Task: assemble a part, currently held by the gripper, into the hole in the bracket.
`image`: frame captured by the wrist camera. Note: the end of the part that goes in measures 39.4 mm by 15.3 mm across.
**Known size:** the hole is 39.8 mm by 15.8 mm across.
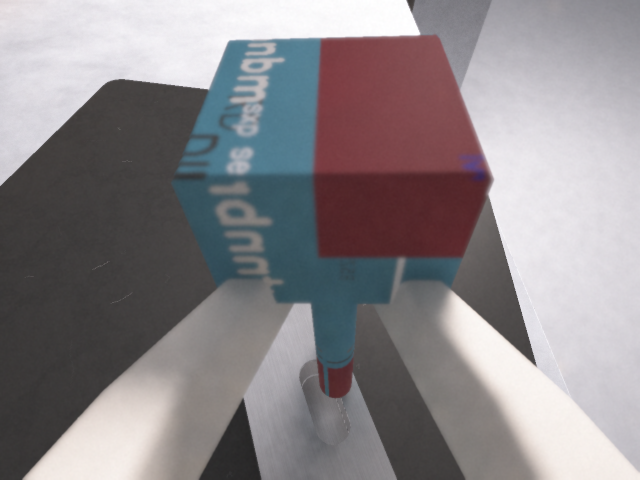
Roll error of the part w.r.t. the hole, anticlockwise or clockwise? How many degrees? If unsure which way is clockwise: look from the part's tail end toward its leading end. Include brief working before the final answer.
Across its leading end, its midline runs from (322, 357) to (348, 357)
Matched to the hole, that would run from (323, 362) to (347, 353)
So it's rolled about 21° clockwise
Final answer: 21 deg clockwise

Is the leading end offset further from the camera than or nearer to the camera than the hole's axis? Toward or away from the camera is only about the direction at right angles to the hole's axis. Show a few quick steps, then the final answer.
Leading end at (335, 357), hole at (323, 399)
Gap along the axis ≈ 2.8 mm
Pushed straight in, it lands at (335, 360)
Its miss has a component of 38.8 px further from the camera
Scale that way ≈ 2.08 px/mm
Offset = 38.8 / 2.08 = 18.7 mm
Final answer: further
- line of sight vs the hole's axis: 18 deg
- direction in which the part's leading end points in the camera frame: [0.04, 0.64, 0.77]
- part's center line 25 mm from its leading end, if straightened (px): (335, 334)
